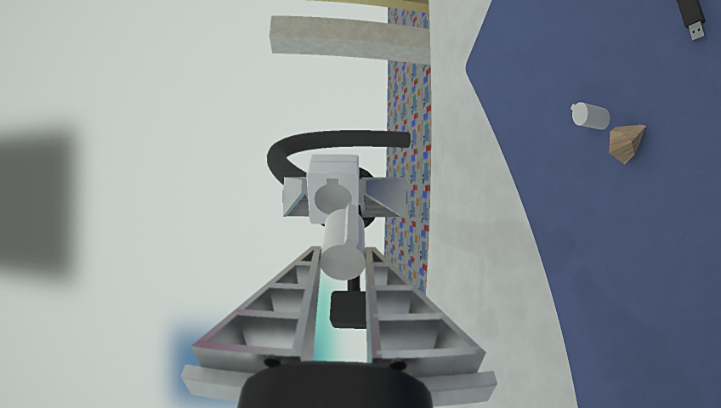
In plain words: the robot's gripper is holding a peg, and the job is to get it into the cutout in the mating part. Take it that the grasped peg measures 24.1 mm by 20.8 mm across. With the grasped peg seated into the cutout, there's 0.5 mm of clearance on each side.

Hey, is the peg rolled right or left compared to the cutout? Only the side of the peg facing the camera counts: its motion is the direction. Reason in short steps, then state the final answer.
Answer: Across its leading end, its midline runs from (325, 220) to (362, 231)
Matched to the cutout, that would run from (325, 225) to (364, 226)
So it's rolled about 19° right
So: Right
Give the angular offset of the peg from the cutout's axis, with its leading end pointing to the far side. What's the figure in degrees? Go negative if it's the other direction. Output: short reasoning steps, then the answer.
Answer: Leading end at (344, 226)
30 mm back along its center line: (342, 261)
If it were straight, that would be at (343, 266)
The difference has a component of 4.5 px to the near side
At about 1.56 px/mm, that's 4.5 / 1.56 = 2.9 mm
Its rear end leans asin(2.9 / 30) = 6° that way, so its leading end points to the far side
So: 6
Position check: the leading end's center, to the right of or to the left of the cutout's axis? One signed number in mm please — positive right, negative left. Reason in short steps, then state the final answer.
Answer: Leading end at (344, 226), cutout at (333, 199)
Gap along the axis ≈ 21.2 mm
Pushed straight in, it lands at (345, 203)
Its miss has a component of 12.5 px right
Scale that way ≈ 1.75 px/mm
Offset = 12.5 / 1.75 = 7.1 mm
So: 7.1
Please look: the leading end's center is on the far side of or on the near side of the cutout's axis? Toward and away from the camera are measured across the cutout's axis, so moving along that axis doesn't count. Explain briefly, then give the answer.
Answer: Leading end at (344, 226), cutout at (333, 199)
Gap along the axis ≈ 21.2 mm
Pushed straight in, it lands at (345, 203)
Its miss has a component of 2.5 px to the far side
Scale that way ≈ 1.44 px/mm
Offset = 2.5 / 1.44 = 1.7 mm
So: Far side
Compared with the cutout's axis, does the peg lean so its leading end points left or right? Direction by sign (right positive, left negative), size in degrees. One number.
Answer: 1
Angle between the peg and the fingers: 0°
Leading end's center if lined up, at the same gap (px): (331, 222)
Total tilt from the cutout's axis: 6°
